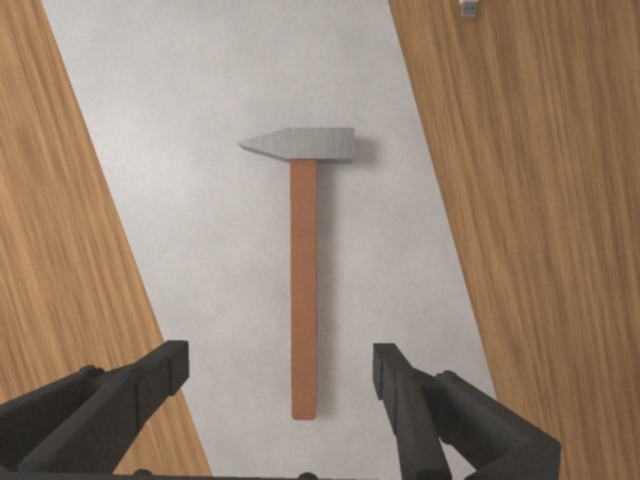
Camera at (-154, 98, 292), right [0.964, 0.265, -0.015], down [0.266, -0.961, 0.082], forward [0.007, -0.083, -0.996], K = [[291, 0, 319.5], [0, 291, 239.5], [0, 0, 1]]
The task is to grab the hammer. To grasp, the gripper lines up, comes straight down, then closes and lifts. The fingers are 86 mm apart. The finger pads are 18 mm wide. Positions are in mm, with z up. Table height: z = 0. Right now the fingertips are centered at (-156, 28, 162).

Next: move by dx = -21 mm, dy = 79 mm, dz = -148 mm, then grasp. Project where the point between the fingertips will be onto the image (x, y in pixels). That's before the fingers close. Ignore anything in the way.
(303, 200)

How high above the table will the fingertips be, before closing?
14 mm

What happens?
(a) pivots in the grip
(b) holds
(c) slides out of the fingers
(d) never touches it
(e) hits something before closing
b
